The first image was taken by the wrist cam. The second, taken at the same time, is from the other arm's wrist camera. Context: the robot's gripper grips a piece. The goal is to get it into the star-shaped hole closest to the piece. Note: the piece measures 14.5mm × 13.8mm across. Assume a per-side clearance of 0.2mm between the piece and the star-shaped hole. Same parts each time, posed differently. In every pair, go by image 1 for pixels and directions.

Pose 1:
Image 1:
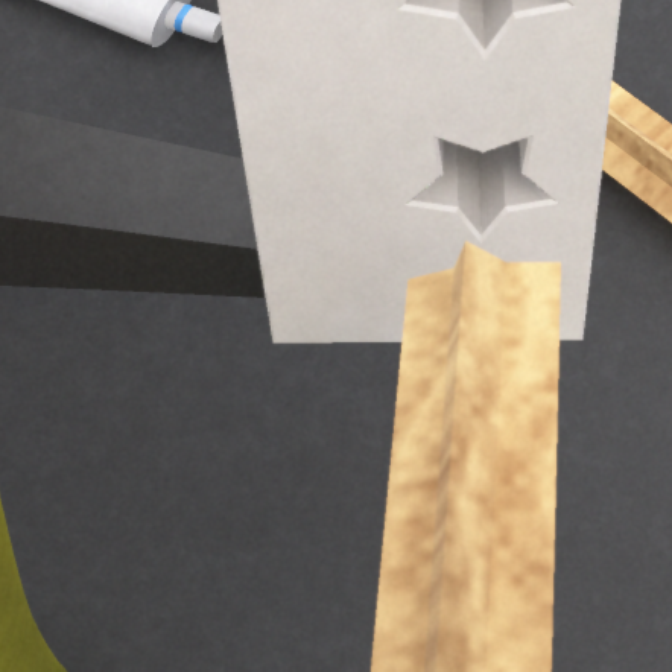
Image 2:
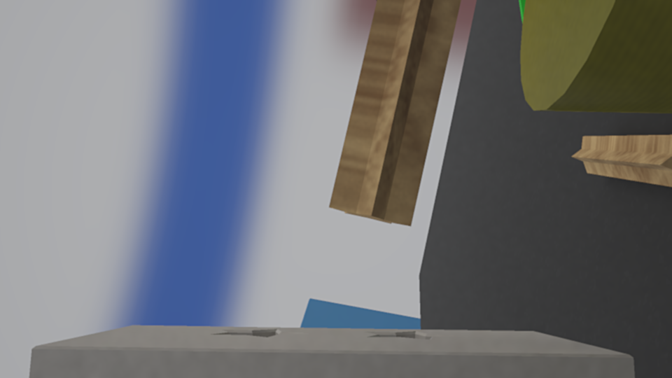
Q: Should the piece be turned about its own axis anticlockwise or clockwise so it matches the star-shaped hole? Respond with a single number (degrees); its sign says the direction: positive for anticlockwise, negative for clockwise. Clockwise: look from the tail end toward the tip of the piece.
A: +18
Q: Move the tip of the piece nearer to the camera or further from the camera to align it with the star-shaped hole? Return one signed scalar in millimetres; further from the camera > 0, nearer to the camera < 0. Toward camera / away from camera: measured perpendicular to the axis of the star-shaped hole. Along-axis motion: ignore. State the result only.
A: +6
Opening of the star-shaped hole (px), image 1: [482, 185]
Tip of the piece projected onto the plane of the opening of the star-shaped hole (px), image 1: [484, 139]
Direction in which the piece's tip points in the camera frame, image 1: [0.07, -0.85, 0.52]

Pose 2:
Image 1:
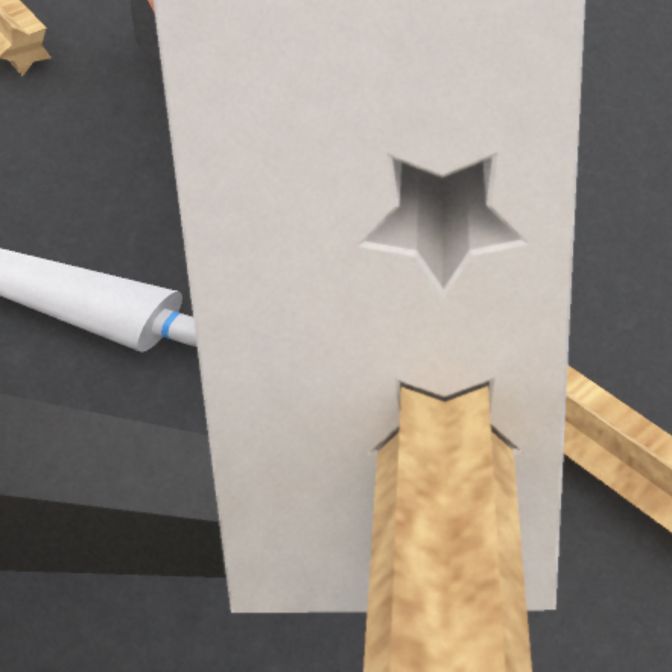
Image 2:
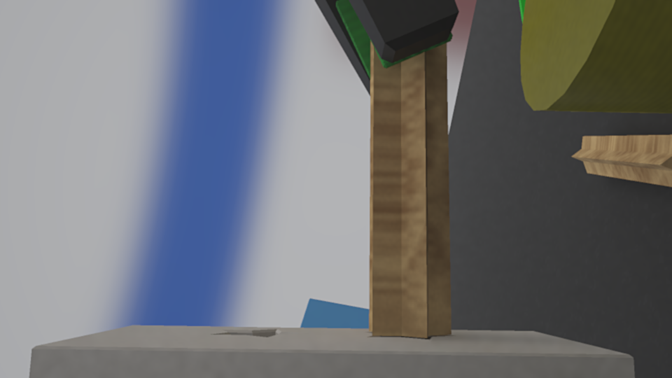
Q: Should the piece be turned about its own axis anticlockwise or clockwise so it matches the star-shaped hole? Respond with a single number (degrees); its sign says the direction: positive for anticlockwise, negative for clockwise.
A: 0
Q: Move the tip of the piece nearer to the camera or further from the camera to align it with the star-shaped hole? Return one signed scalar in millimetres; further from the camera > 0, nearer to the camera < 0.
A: 0
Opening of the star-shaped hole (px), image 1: [445, 433]
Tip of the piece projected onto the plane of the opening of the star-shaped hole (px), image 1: [445, 433]
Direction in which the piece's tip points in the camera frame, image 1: [0.00, -0.50, 0.86]
